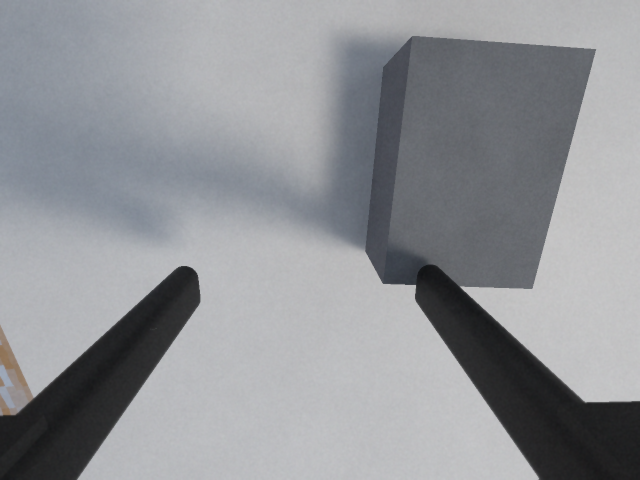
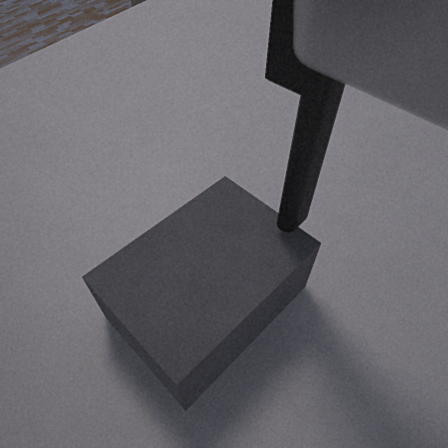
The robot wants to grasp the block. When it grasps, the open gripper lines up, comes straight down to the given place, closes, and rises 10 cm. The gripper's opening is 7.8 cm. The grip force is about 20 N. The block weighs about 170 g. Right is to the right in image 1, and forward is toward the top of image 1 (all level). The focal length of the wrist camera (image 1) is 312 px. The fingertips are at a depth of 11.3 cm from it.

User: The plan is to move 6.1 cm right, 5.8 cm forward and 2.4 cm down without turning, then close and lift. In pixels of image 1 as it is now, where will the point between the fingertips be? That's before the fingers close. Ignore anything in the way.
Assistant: (465, 121)

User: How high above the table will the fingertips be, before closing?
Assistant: 2.0 cm

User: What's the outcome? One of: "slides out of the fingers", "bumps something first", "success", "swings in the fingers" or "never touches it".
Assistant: success
